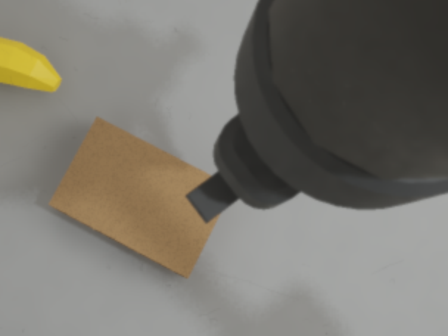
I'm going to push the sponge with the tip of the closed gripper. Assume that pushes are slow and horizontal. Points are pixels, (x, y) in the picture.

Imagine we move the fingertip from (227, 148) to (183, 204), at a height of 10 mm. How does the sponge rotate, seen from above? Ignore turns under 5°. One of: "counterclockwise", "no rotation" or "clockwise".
clockwise
